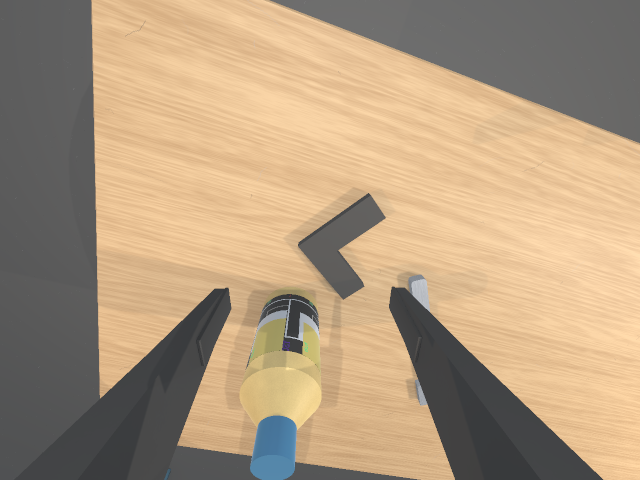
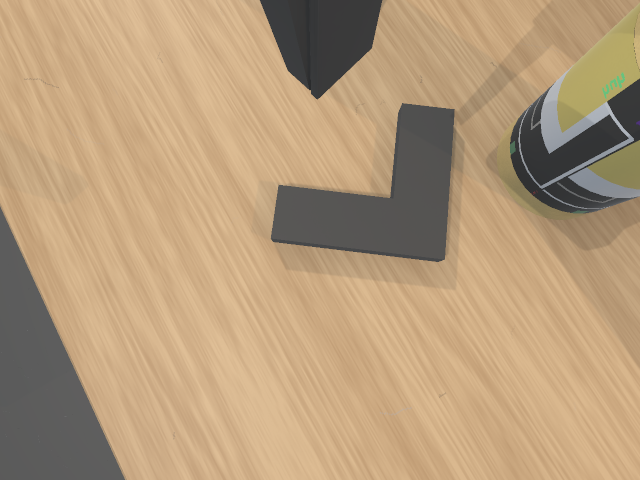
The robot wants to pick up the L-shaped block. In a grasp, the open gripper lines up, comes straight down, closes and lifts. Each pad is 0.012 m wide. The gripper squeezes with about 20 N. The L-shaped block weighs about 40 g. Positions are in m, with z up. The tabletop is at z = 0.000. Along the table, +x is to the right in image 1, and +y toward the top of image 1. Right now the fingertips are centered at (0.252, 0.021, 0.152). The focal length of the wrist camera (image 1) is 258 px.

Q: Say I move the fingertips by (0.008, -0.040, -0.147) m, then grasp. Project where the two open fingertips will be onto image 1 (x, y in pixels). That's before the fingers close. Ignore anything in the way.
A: (283, 248) and (354, 248)

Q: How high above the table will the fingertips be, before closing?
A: 0.005 m

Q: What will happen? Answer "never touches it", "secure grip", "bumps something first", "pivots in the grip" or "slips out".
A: secure grip

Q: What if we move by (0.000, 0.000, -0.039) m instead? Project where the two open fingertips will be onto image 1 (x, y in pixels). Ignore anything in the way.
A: (248, 261) and (372, 260)

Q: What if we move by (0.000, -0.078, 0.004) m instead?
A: (246, 416) and (378, 413)
